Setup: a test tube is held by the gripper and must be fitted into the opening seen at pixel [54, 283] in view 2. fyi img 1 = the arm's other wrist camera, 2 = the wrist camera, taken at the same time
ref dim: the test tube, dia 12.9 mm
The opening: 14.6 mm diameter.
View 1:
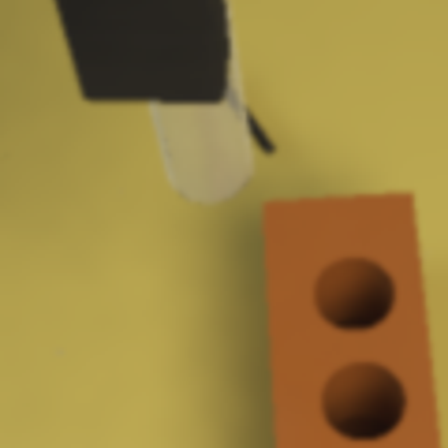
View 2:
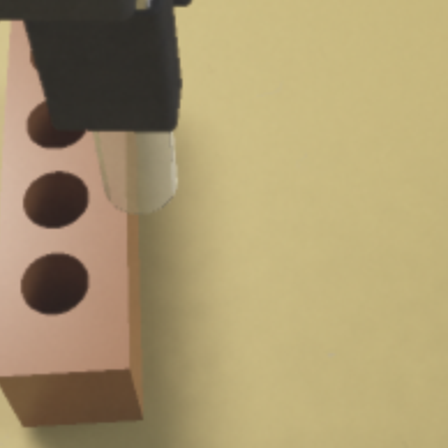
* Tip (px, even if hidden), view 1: (210, 169)

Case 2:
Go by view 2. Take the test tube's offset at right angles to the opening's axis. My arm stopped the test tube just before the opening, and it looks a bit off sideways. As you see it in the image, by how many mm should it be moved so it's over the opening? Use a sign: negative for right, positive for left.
+20.5 mm
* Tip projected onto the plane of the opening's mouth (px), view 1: (232, 289)
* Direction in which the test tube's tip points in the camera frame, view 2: [0.00, 0.35, 0.94]
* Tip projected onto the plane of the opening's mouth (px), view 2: (157, 287)
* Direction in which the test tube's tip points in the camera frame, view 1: [0.05, 0.36, 0.93]
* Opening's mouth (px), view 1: (354, 293)

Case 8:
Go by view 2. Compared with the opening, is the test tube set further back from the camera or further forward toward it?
Further forward

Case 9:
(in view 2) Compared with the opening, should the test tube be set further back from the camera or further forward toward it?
Further back
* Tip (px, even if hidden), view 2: (140, 185)
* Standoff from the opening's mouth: 0.0402 m
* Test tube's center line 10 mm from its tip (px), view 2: (136, 154)
